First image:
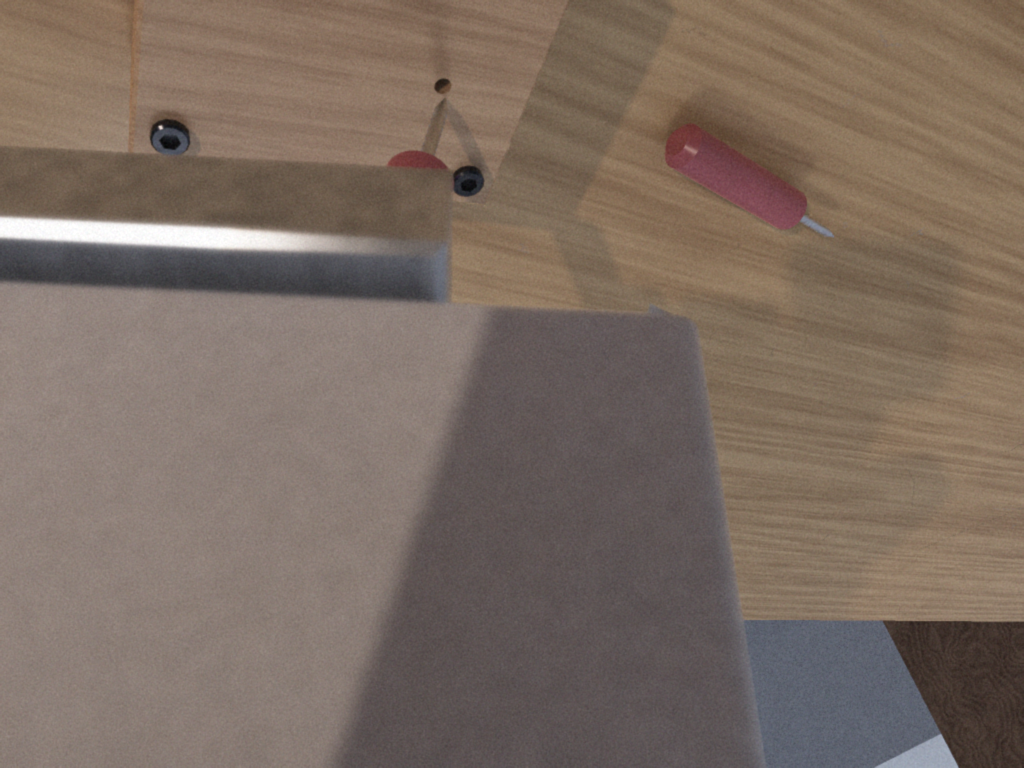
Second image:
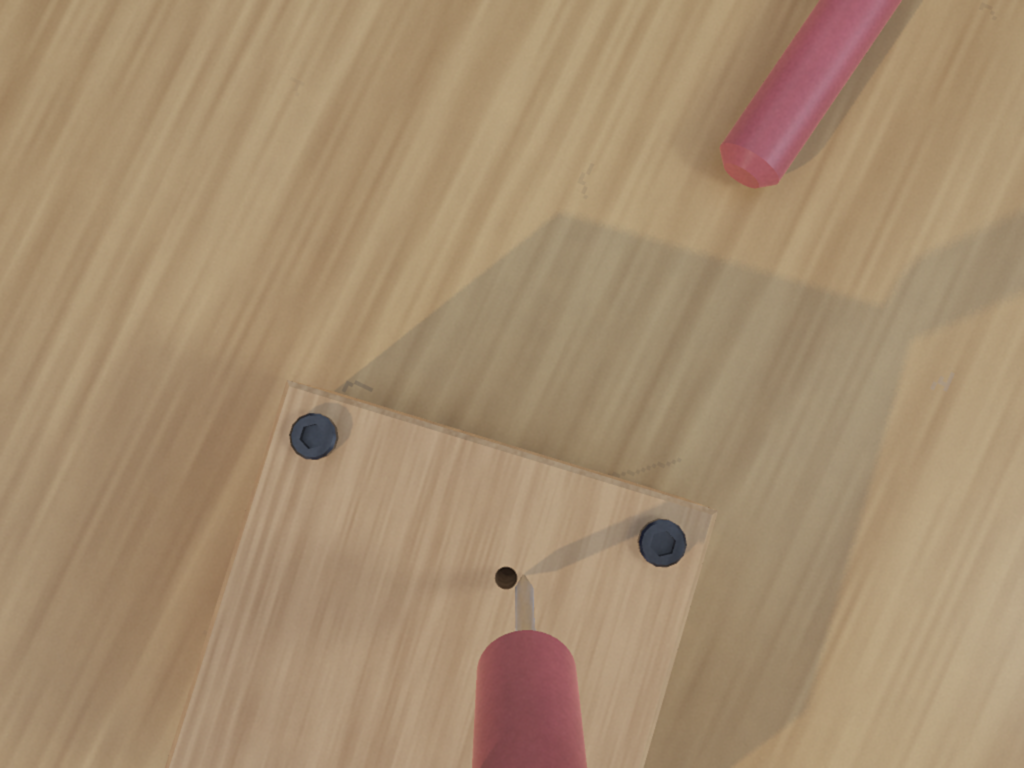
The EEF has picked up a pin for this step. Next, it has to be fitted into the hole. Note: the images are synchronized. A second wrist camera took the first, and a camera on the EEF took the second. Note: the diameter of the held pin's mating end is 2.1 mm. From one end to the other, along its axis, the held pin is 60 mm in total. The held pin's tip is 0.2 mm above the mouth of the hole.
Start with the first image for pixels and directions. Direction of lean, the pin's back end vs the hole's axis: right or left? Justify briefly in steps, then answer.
Leading end at [445, 98]
10 mm back along its center line: [432, 138]
If it were straight, that would be at [457, 137]
The difference has a component of 24.4 px left
At about 6.7 px/mm, that's 24.4 / 6.7 = 3.6 mm
Its back end leans asin(3.6 / 10) = 21° that way, so its leading end points right
So: Left

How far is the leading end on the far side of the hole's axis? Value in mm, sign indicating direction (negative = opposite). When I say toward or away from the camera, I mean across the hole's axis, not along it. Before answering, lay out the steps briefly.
Leading end at [445, 98], hole at [442, 86]
Gap along the axis ≈ 0.2 mm
Pushed straight in, it lands at [444, 97]
Its miss has a component of 11.6 px farther from the camera
Scale that way ≈ 5.55 px/mm
Offset = 11.6 / 5.55 = 2.1 mm
So: 2.1
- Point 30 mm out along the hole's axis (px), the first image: [485, 213]
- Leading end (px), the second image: [523, 575]
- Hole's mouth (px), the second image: [506, 578]
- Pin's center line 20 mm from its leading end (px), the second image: [526, 676]
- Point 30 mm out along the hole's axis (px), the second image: [496, 625]
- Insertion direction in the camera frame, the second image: [0.02, 0.06, 1.00]
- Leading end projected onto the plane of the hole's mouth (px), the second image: [523, 575]

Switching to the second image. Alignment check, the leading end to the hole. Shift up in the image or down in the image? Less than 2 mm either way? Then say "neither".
neither

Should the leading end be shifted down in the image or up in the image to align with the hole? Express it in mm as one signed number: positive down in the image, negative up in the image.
0.3
